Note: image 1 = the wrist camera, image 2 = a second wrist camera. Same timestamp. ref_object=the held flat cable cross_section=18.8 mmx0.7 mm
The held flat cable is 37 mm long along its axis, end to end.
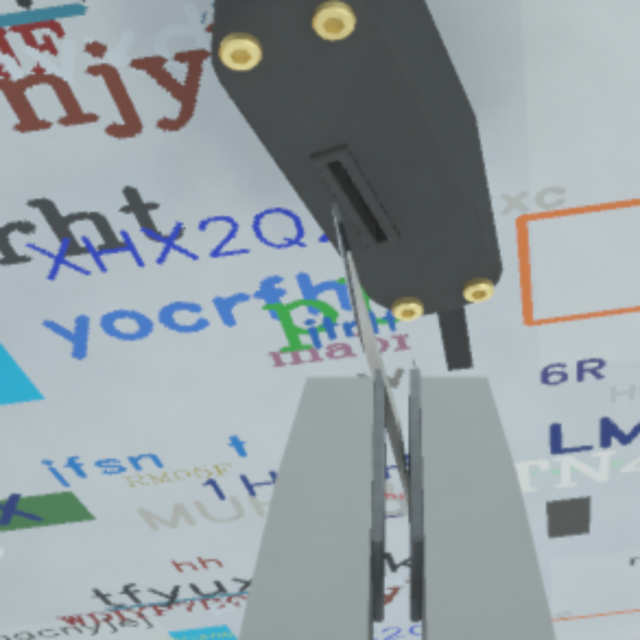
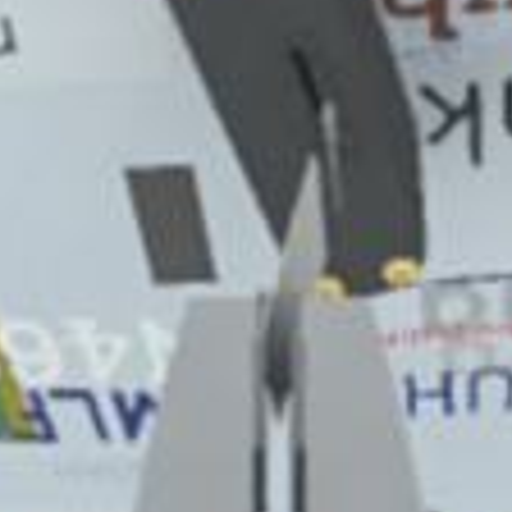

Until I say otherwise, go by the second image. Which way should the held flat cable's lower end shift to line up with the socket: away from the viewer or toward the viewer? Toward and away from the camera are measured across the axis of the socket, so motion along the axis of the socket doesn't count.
Toward
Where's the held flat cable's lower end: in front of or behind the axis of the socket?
Behind
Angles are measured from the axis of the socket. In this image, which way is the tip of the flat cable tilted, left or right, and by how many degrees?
Right, 9 degrees
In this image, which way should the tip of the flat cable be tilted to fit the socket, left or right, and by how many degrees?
Left, 9 degrees
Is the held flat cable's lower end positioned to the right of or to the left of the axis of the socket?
Right
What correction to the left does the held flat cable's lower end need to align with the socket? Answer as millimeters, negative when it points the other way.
2.6
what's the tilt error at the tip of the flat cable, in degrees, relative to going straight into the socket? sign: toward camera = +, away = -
+11°
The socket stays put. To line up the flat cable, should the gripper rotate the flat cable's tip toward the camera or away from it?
Rotate the tip 11° away from the camera.
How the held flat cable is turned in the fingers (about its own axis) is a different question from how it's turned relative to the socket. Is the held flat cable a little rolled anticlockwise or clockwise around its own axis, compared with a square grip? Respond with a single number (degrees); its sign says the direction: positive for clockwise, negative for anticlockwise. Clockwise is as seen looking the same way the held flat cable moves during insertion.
-6
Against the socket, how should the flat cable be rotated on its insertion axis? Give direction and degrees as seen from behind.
Anticlockwise 16°
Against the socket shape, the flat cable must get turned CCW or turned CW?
CCW
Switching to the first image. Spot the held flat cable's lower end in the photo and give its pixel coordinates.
(343, 254)
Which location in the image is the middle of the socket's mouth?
(358, 205)
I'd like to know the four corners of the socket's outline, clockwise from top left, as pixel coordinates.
(326, 165), (339, 161), (388, 241), (376, 244)
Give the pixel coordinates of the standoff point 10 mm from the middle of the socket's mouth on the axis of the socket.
(362, 259)
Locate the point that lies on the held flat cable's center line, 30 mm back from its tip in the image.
(391, 422)
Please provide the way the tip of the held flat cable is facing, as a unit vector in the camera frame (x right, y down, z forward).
[-0.23, -0.57, 0.79]
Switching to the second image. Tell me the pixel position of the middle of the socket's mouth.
(318, 108)
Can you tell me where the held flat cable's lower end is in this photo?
(334, 153)
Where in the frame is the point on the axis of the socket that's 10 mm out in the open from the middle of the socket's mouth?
(315, 146)
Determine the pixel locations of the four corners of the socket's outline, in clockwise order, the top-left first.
(288, 50), (301, 47), (346, 161), (333, 165)
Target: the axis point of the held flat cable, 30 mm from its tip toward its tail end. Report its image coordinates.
(284, 331)
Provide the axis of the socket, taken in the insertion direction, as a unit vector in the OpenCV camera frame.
[0.07, -0.49, 0.87]
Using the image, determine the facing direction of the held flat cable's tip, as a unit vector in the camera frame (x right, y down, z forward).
[0.23, -0.63, 0.74]
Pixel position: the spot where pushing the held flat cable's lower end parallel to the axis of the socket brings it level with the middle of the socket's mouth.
(336, 115)
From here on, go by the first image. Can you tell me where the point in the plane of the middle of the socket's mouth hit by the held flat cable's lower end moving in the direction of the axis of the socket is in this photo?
(341, 201)
